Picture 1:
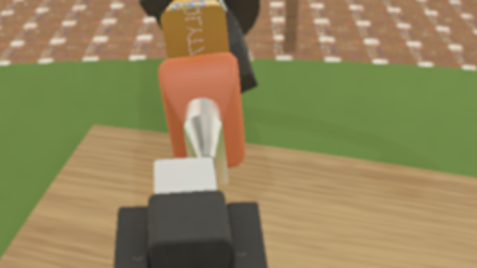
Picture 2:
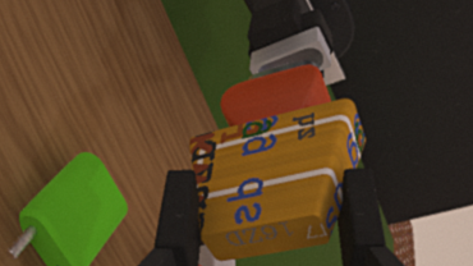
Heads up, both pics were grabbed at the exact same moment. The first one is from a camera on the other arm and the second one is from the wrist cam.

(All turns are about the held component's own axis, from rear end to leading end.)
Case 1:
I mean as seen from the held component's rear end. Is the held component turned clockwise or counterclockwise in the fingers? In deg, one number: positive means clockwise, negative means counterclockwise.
-20.2

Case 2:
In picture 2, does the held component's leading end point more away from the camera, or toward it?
Away

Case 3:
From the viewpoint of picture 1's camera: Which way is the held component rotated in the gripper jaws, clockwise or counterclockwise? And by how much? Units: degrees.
20.2° clockwise

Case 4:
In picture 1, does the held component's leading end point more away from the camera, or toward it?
Toward

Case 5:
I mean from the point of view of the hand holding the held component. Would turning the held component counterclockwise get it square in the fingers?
No

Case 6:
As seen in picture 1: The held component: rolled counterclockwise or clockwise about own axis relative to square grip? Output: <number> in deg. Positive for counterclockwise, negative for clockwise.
-20.2
